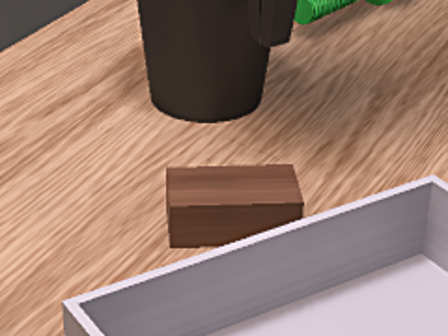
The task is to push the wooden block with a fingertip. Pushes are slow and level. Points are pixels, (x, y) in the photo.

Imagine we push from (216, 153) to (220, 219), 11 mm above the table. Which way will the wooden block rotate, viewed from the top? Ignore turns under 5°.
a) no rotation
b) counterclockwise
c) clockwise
b
